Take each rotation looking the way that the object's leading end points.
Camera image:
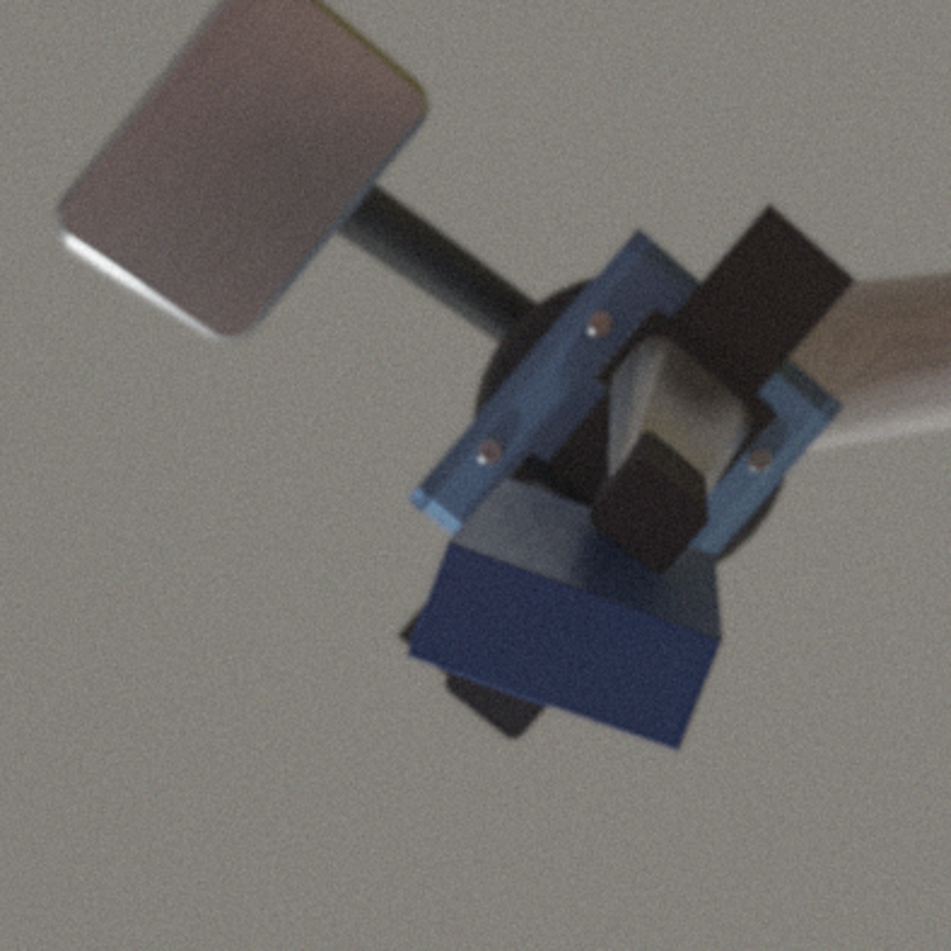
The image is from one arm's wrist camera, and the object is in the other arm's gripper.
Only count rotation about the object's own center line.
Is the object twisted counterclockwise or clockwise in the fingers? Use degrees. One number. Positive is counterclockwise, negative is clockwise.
-19.9

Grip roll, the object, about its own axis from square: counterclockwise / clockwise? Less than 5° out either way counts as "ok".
Clockwise
